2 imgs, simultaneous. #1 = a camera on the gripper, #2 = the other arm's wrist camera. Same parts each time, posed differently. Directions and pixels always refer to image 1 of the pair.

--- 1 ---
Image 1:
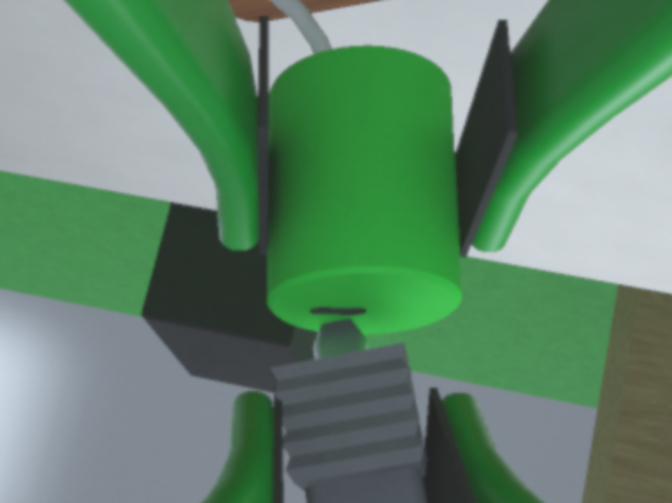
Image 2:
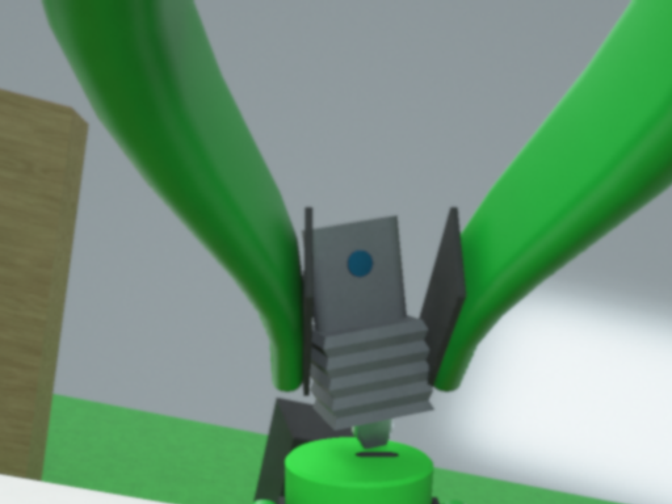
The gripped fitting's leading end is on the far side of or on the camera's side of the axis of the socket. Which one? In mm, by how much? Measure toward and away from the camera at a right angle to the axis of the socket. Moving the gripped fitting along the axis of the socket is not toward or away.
far side, 4.1 mm
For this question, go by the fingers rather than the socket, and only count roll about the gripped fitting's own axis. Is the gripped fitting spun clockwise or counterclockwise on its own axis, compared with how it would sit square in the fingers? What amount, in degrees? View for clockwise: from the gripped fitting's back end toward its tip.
counterclockwise, 11°
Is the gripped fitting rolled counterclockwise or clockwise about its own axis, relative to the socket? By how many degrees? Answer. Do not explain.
counterclockwise, 11°
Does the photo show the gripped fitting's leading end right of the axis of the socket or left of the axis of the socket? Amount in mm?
left, 0.3 mm
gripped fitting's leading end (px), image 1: [336, 322]
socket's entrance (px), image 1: [338, 311]

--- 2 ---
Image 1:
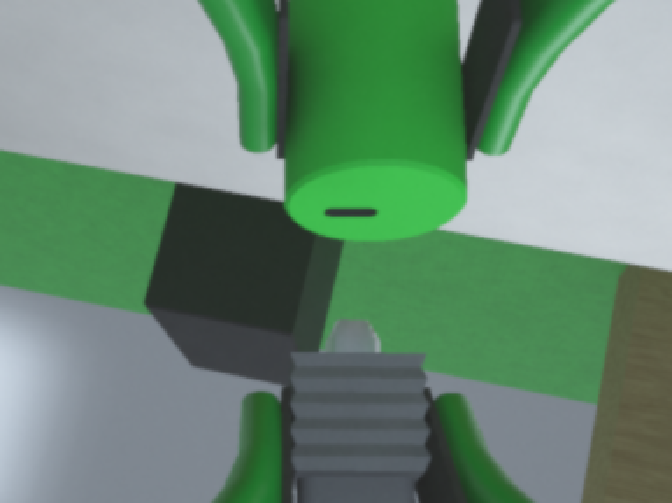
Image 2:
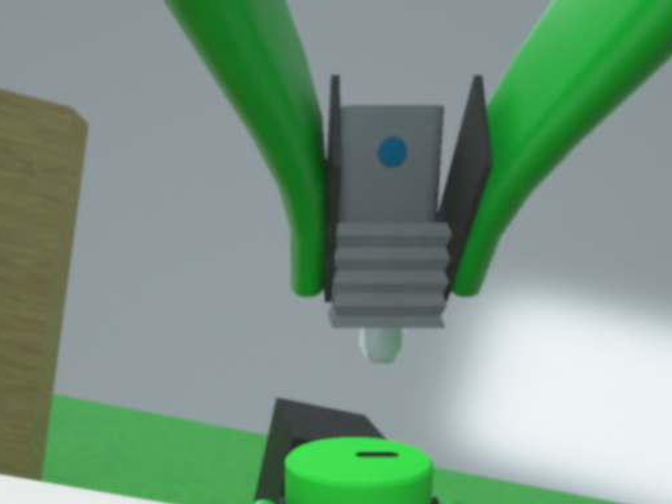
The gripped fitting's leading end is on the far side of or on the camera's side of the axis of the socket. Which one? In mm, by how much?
0.0 mm
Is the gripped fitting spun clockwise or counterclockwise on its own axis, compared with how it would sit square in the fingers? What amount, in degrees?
0°
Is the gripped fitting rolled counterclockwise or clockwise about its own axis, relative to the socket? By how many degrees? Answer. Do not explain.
0°
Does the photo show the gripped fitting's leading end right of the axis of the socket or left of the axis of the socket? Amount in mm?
0.0 mm
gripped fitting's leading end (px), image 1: [352, 321]
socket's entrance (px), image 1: [350, 212]
